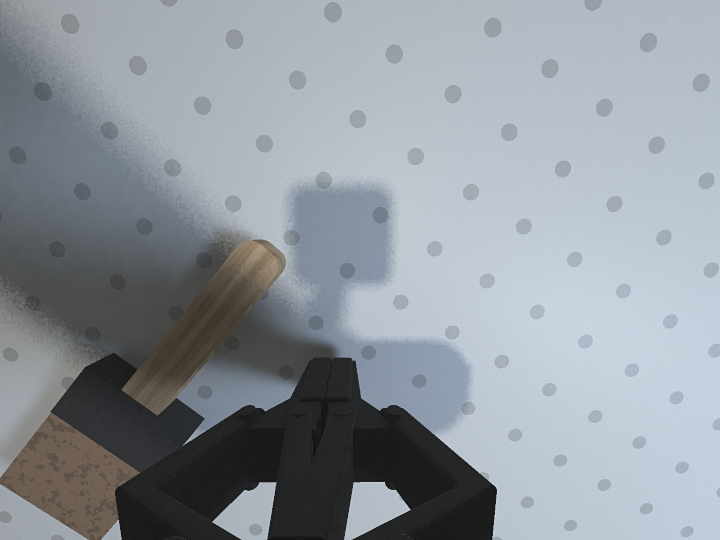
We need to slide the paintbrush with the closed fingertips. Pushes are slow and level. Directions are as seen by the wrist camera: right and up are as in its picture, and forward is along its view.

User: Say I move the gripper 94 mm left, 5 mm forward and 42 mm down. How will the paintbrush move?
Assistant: It slides, and turns clockwise by about 25° (seen from above).

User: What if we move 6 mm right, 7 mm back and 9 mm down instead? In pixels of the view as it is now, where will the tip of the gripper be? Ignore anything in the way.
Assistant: (345, 408)
